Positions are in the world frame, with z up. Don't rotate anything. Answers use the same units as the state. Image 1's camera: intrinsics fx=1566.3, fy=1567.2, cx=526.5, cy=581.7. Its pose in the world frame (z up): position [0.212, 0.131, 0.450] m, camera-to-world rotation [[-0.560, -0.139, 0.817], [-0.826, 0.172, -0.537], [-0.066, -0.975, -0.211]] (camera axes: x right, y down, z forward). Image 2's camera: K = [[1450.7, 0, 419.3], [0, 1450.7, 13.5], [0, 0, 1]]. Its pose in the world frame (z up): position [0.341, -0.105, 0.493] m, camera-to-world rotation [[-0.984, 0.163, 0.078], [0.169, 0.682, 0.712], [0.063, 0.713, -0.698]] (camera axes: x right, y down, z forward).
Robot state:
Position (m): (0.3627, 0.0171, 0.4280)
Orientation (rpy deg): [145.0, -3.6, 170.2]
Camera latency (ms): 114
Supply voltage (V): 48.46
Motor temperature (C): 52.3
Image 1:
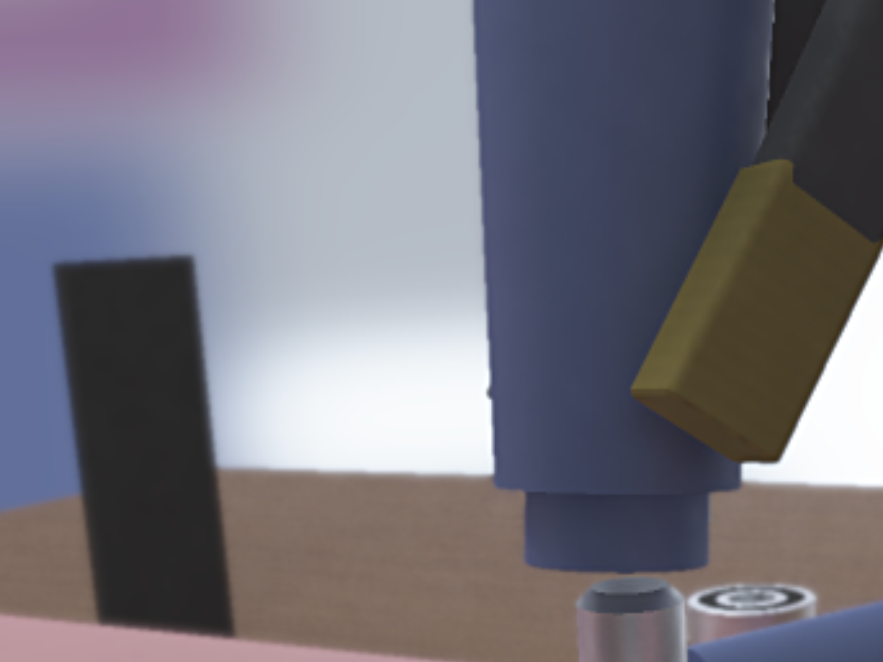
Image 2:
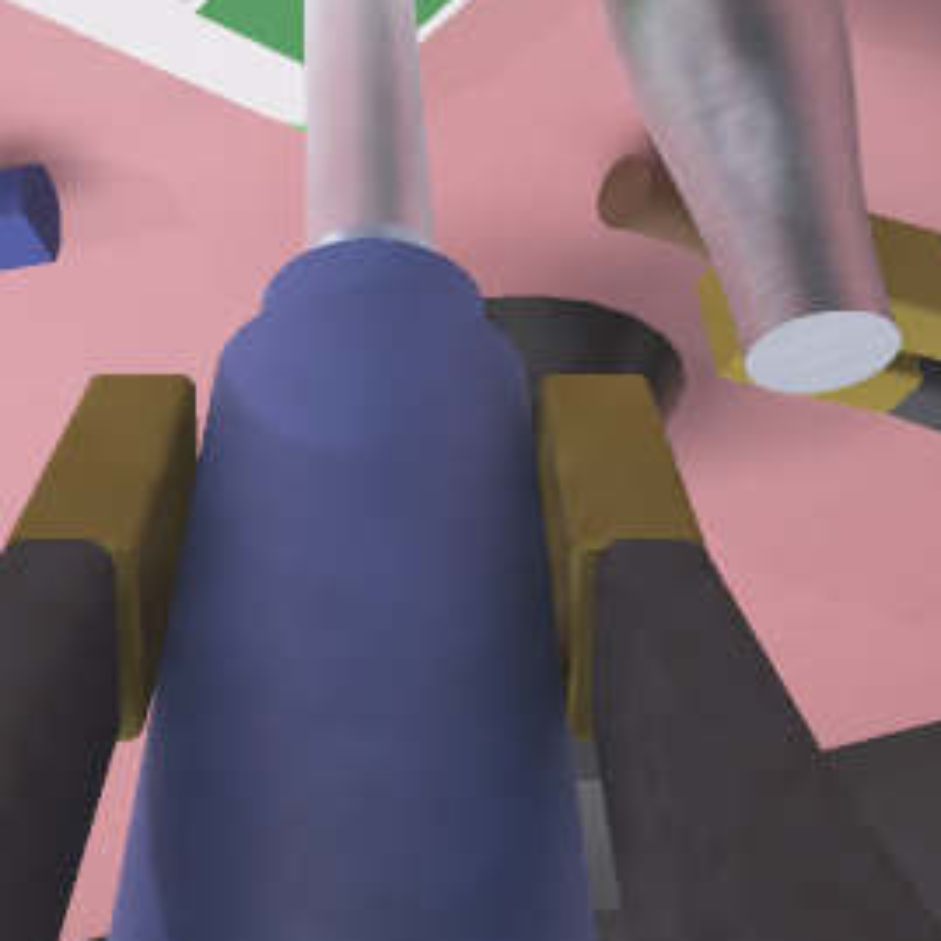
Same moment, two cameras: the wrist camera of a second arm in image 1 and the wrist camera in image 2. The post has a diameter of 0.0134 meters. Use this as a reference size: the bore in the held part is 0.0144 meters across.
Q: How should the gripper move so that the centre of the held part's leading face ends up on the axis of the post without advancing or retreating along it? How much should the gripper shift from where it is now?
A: (-0.0004, -0.0015, 0.0000)
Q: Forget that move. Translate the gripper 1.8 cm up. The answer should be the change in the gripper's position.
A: (0.0000, 0.0000, 0.0180)
